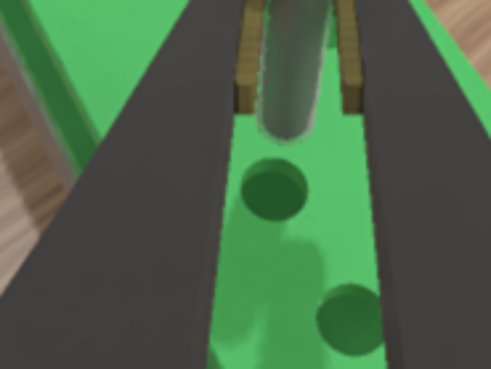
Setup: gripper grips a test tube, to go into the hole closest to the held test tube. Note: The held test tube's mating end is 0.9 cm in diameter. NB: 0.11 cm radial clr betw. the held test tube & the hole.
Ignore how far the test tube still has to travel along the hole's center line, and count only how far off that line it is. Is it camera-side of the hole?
No.
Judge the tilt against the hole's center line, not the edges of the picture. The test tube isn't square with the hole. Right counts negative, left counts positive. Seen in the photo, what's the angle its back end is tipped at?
3.6°
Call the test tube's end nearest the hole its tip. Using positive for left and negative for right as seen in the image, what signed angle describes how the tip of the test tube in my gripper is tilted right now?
-3.6°
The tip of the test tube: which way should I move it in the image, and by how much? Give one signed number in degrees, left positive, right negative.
3.6°
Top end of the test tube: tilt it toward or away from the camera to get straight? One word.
away
